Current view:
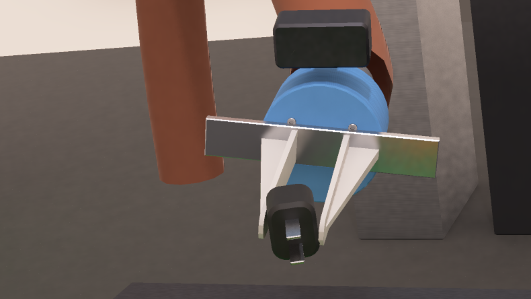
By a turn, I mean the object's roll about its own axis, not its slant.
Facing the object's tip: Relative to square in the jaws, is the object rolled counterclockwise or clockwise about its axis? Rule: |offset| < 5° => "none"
Counterclockwise

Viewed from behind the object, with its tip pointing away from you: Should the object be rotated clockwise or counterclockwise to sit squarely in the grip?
Counterclockwise

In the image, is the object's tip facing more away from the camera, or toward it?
Toward
